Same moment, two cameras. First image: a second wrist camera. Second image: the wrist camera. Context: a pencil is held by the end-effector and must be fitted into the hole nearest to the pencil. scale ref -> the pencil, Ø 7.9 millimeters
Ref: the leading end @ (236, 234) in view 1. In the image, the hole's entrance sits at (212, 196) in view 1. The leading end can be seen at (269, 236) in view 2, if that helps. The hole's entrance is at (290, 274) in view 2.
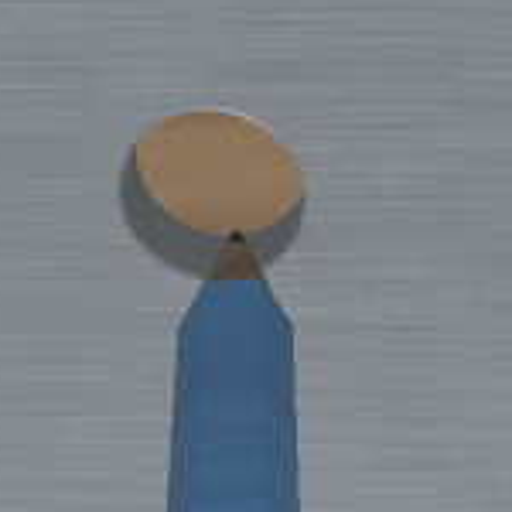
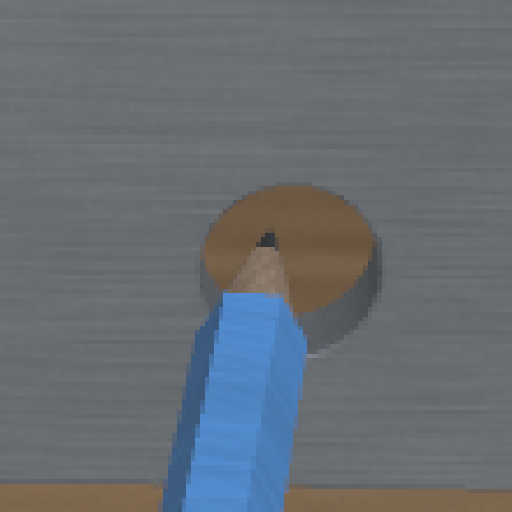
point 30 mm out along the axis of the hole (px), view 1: (158, 389)
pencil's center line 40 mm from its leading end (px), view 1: (233, 488)
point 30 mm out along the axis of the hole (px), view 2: (304, 456)
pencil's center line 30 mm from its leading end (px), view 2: (235, 431)
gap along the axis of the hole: 0.0 cm
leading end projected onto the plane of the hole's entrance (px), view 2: (269, 235)
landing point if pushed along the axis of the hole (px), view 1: (236, 233)
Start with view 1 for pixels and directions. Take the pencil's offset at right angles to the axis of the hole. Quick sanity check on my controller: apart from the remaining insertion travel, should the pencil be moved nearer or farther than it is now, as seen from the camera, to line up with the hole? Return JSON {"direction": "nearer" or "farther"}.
{"direction": "nearer"}
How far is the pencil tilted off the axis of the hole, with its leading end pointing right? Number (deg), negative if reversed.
-5
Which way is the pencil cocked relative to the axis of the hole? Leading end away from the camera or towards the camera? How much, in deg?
away, 4°
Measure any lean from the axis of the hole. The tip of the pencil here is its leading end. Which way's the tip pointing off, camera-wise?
Away from the camera.
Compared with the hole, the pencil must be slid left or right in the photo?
Left
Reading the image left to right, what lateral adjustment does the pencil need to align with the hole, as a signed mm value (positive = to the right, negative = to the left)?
-2 mm
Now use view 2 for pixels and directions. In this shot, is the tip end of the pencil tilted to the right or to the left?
It's tilted to the right.
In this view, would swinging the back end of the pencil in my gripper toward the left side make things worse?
Yes
